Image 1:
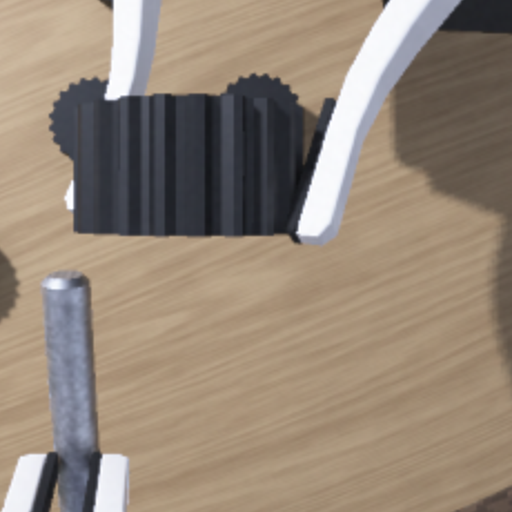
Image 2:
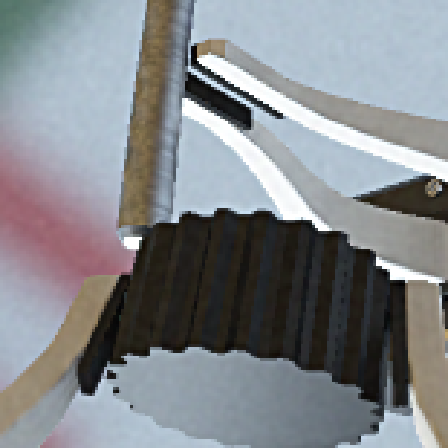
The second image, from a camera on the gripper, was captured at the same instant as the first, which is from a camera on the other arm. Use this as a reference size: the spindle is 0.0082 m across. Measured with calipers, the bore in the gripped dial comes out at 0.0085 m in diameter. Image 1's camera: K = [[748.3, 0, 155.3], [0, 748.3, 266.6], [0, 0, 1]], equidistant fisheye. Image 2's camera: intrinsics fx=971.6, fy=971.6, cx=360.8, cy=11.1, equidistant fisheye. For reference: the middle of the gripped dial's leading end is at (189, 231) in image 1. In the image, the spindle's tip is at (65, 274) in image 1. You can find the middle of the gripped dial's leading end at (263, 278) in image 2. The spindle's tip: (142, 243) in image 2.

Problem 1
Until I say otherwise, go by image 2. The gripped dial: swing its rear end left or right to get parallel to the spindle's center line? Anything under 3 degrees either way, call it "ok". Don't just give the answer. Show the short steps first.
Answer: Leading end at (263, 278)
10 mm back along its center line: (253, 344)
If it were straight, that would be at (261, 348)
The difference has a component of 9.0 px left
At about 7.59 px/mm, that's 9.0 / 7.59 = 1.2 mm
Its rear end leans asin(1.2 / 10) = 7° that way, so its leading end points right
Answer: Right
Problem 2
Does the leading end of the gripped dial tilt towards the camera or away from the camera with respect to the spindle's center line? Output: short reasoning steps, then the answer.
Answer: Leading end at (263, 278)
10 mm back along its center line: (253, 344)
If it were straight, that would be at (261, 348)
The difference has a component of 2.9 px towards the camera
At about 2.01 px/mm, that's 2.9 / 2.01 = 1.4 mm
Its rear end leans asin(1.4 / 10) = 8° that way, so its leading end points away from the camera
Answer: Away
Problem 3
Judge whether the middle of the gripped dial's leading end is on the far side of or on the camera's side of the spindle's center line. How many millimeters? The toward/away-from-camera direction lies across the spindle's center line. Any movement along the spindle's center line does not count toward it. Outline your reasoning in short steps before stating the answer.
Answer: Image 2: leading end at (263, 278), spindle at (142, 243)
Image 1: leading end at (189, 231), spindle at (65, 274)
Let g be the gap along the axis, d the offset away from image 2's camera, and s the offset to the right in image 2
s ≈ 17.6 mm
In image 2 it looks 3.1 mm out along the axis: 0.94 g + 0.35 d - 0.02 s = 3.1
In image 1 it looks 19.5 mm across the axis (right is positive): -0.81 d + 0.59 s = 19.5
Solving: g = 7.9 mm, d = -11.3 mm
Answer: Camera's side, 11.3 mm
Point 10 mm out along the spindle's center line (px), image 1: (62, 215)
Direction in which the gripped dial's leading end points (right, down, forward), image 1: [0.00, 1.00, 0.08]
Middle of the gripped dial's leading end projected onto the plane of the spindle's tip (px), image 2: (266, 225)
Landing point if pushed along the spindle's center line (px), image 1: (189, 280)
